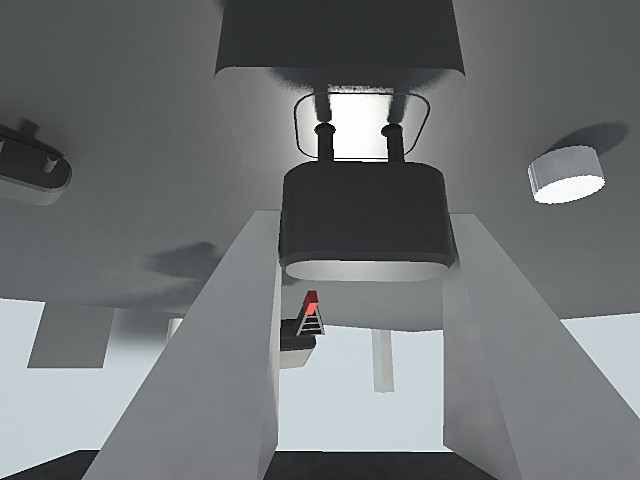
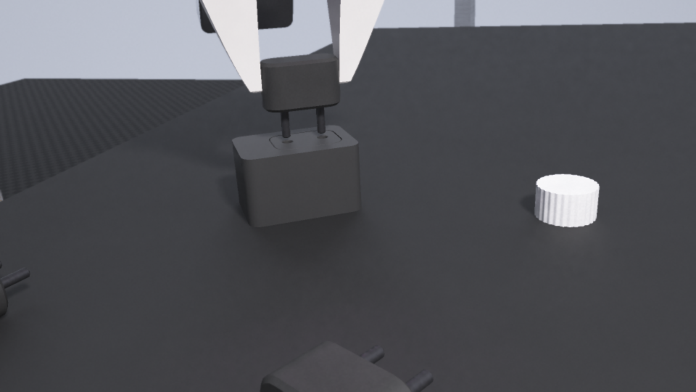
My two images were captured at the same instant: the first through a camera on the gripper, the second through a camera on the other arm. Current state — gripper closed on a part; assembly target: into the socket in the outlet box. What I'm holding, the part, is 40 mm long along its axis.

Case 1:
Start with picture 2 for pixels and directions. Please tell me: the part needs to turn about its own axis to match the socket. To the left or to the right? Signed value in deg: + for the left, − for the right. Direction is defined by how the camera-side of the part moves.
-1

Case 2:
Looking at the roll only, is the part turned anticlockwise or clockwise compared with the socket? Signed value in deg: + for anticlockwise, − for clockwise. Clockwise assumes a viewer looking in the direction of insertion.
-1

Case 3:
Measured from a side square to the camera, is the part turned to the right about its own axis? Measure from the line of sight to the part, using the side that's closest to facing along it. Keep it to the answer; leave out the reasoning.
Yes

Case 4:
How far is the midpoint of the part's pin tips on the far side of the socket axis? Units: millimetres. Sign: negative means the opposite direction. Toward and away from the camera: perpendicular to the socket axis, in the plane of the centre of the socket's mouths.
2.0
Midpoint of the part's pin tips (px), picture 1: (359, 131)
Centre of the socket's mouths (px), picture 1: (358, 130)
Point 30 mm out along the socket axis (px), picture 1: (361, 228)
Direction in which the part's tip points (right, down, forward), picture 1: [0.01, -0.94, 0.34]
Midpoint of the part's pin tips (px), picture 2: (304, 134)
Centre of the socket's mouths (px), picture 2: (305, 139)
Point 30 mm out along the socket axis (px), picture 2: (300, 82)
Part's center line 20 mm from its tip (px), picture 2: (301, 97)
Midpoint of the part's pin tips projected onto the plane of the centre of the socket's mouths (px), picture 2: (304, 138)
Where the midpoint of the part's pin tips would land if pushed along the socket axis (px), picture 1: (359, 125)
